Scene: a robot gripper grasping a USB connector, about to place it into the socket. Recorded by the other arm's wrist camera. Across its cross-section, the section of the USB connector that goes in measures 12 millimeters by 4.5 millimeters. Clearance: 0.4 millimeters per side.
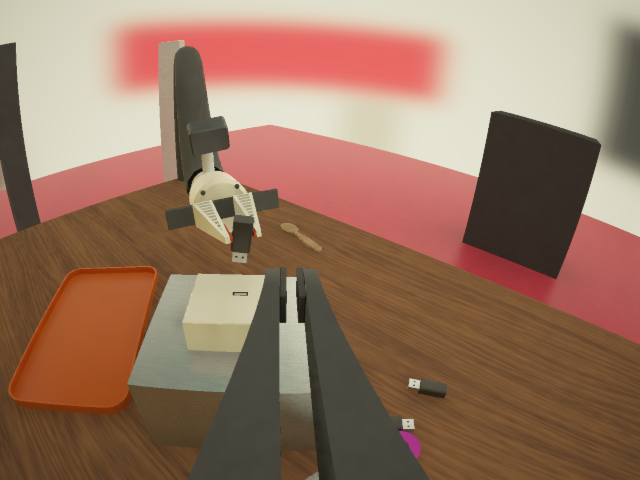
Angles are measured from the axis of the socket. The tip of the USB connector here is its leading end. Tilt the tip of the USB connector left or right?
Right

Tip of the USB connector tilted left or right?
Left

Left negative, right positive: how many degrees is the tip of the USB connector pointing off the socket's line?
-7°

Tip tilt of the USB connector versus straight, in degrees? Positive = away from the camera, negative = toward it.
+8°

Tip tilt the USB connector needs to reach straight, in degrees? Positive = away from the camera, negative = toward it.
-8°

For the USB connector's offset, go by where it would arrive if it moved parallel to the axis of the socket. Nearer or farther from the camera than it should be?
farther

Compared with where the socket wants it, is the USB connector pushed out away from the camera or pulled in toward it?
Pushed out

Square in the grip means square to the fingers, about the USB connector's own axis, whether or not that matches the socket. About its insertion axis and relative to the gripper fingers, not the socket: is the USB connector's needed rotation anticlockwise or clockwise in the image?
anticlockwise

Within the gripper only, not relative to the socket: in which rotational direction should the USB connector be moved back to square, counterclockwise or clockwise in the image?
Counterclockwise

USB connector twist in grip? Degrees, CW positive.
+19°
